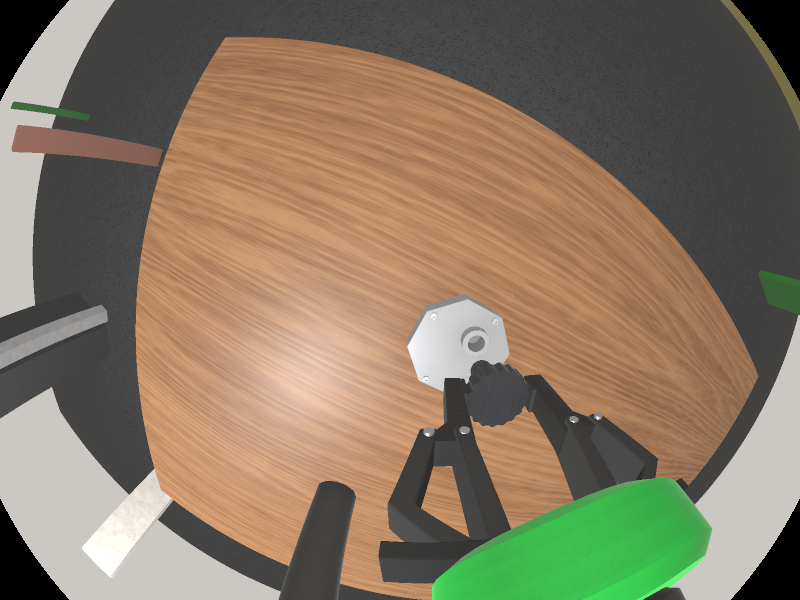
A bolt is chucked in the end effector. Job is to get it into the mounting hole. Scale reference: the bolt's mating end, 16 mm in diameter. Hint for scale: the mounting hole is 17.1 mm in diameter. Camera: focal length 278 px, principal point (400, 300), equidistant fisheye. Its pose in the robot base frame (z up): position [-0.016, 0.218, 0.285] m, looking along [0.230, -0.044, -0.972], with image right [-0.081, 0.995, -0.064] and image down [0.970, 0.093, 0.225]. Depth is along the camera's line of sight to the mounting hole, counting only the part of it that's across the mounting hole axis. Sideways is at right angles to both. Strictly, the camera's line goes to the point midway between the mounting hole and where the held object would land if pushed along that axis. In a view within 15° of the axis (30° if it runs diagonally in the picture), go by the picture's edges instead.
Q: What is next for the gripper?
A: Tilt the bolt's tail end 3.5° left, pivoting on its tip. Move the bolt 6 mm right and 14 mm farther from the camera. Then slide it straight in.
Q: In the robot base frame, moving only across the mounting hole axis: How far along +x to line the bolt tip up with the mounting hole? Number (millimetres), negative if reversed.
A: 8
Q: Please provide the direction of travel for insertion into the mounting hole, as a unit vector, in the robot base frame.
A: [0.00, 0.00, -1.00]
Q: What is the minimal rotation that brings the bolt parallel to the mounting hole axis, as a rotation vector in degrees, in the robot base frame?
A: [2, 3, 0]
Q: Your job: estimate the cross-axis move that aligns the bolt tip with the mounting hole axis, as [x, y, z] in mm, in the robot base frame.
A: [8.4, 12.7, 0.0]
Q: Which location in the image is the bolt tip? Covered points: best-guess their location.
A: (480, 369)
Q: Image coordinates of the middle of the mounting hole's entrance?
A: (476, 343)
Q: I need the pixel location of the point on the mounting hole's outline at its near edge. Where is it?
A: (472, 336)
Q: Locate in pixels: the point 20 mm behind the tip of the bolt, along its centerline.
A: (488, 382)
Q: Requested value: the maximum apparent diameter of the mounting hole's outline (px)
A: 18
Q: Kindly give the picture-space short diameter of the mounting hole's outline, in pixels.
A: 16
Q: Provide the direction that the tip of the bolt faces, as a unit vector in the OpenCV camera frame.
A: [0.02, -0.17, 0.98]
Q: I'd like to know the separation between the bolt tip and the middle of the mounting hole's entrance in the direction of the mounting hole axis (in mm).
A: 73
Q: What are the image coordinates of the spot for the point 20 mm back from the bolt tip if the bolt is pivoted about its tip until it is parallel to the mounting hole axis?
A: (486, 383)
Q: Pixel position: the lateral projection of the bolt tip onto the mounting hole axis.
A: (495, 380)
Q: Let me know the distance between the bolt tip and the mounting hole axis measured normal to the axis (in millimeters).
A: 15
